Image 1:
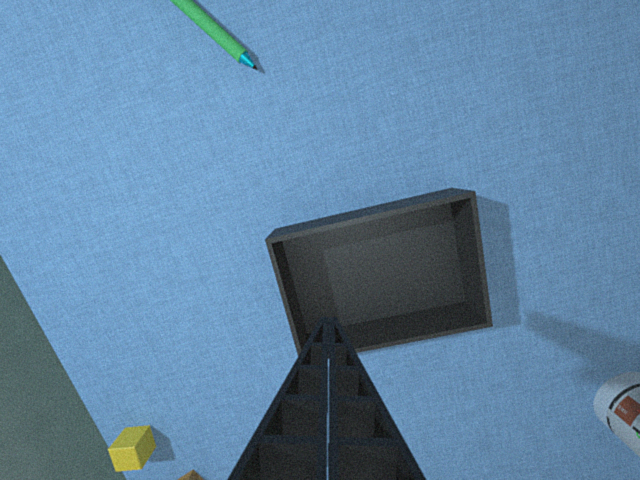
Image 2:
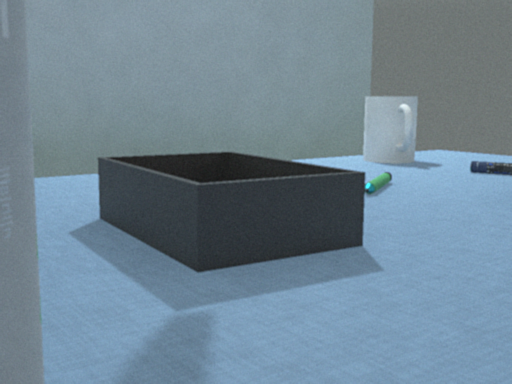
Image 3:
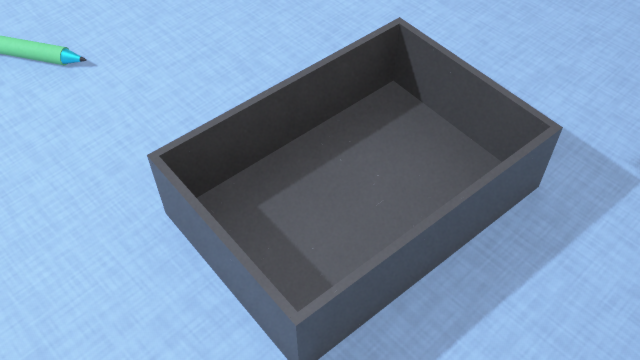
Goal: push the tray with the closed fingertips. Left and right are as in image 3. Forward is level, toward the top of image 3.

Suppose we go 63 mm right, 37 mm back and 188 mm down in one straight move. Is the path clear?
No.
